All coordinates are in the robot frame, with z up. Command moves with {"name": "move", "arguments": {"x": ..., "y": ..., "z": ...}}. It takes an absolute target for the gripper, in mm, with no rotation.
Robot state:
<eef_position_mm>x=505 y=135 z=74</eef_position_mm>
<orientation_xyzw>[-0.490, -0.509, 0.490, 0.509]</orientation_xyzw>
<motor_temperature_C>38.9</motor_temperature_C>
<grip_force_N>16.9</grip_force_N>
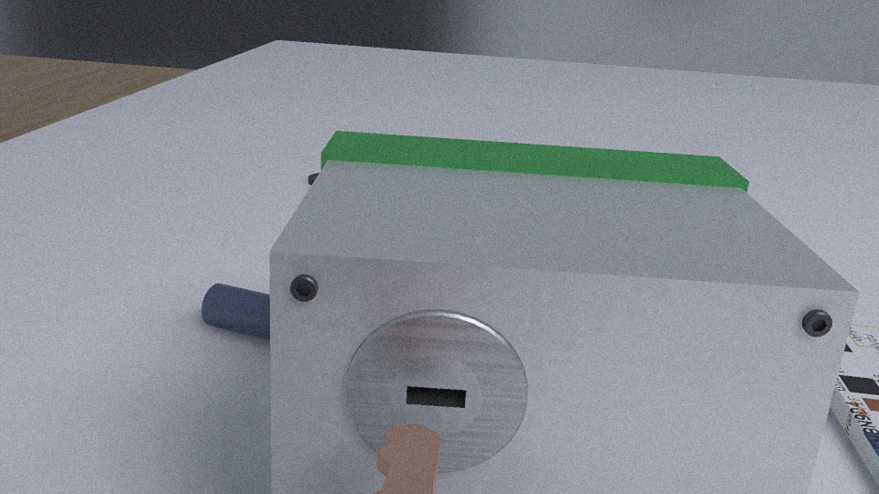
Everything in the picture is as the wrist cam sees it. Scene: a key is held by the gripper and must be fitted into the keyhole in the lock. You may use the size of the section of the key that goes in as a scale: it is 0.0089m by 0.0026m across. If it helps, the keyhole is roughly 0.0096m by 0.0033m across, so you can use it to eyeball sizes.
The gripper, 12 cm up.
{"name": "move", "arguments": {"x": 505, "y": 135, "z": 194}}
